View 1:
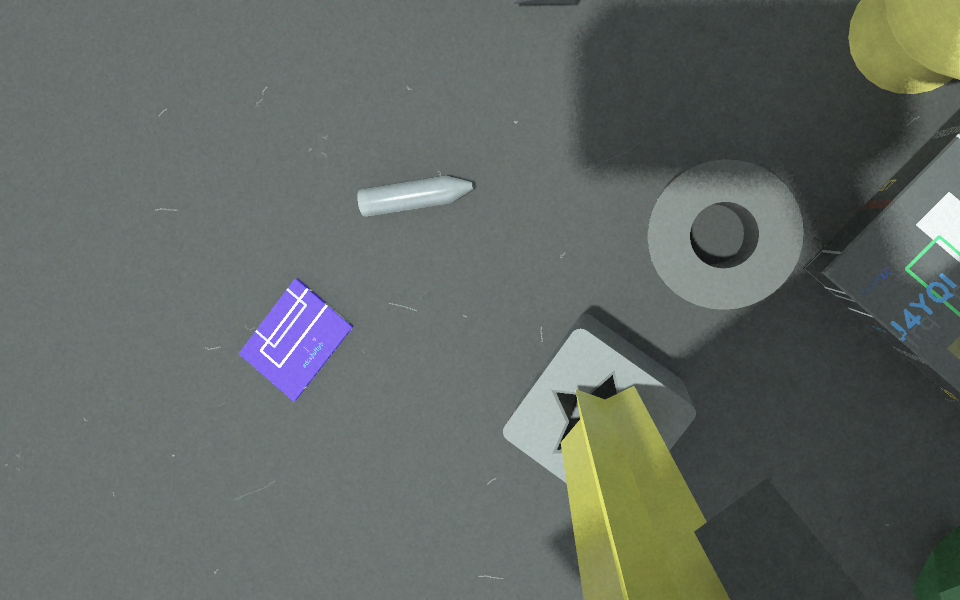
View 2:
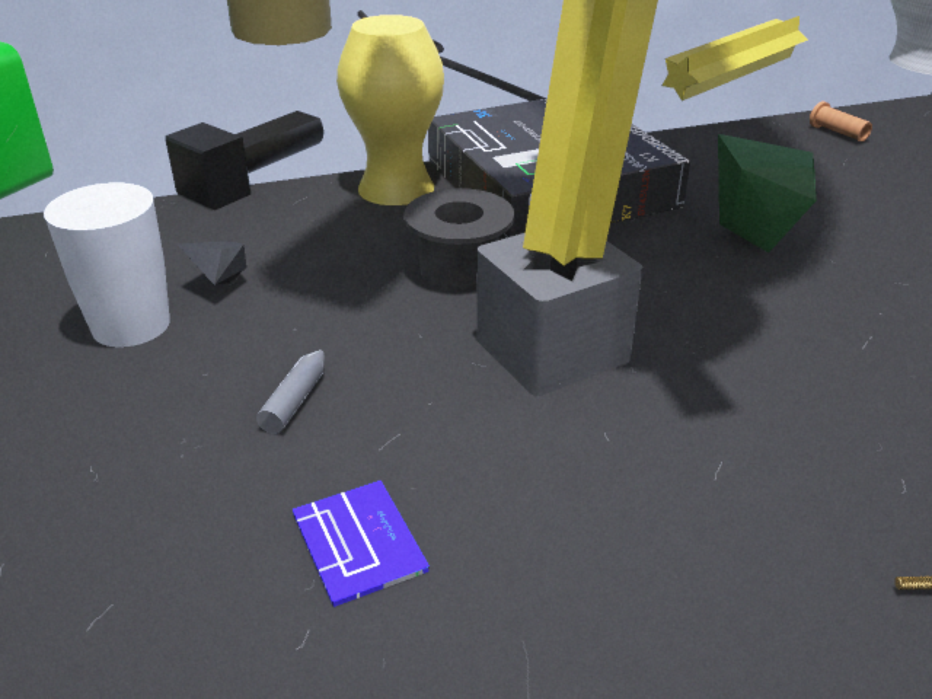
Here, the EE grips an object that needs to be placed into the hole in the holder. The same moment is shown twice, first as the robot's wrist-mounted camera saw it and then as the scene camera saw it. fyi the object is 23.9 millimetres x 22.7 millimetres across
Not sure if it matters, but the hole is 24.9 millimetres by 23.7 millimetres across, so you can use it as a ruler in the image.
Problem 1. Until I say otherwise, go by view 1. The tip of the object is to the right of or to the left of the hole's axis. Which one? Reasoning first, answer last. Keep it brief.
Tip at (606, 425), hole at (597, 422)
Gap along the axis ≈ 1.7 mm
Pushed straight in, it lands at (606, 423)
Its miss has a component of 9.4 px right
Scale that way ≈ 3.92 px/mm
Offset = 9.4 / 3.92 = 2.4 mm
Final answer: Right

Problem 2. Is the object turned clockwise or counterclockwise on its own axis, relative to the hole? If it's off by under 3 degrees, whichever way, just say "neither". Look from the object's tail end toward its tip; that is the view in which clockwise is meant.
Clockwise

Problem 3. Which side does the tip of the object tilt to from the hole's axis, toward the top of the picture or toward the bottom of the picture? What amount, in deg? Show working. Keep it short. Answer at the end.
Tip at (606, 425)
50 mm back along its center line: (635, 510)
If it were straight, that would be at (602, 491)
The difference has a component of 17.8 px toward the bottom of the picture
At about 5.08 px/mm, that's 17.8 / 5.08 = 3.5 mm
Its tail end leans asin(3.5 / 50) = 4° that way, so its tip points toward the top of the picture
Final answer: 4 degrees up

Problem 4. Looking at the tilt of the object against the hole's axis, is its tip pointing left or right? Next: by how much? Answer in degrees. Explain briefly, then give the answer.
Tip at (606, 425)
50 mm back along its center line: (635, 510)
If it were straight, that would be at (602, 491)
The difference has a component of 33.1 px right
At about 5.33 px/mm, that's 33.1 / 5.33 = 6.2 mm
Its tail end leans asin(6.2 / 50) = 7° that way, so its tip points left
Final answer: 7 degrees left
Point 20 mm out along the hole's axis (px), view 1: (594, 444)
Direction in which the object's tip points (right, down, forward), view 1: [0.05, -0.16, 0.98]
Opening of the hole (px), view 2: (558, 257)
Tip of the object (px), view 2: (561, 249)
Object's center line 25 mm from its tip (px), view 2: (576, 169)
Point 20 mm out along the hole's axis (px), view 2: (562, 196)
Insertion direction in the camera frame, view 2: [0.01, 0.81, 0.58]
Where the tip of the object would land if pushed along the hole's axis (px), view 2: (561, 254)

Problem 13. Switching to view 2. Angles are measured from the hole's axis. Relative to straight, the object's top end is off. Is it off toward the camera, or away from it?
away

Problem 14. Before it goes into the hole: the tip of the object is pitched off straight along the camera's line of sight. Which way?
Toward the lens

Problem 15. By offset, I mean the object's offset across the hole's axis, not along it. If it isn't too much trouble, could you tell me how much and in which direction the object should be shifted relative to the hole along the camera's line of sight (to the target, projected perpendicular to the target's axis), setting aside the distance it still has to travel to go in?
2.3 mm toward the camera

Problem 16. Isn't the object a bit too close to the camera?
No
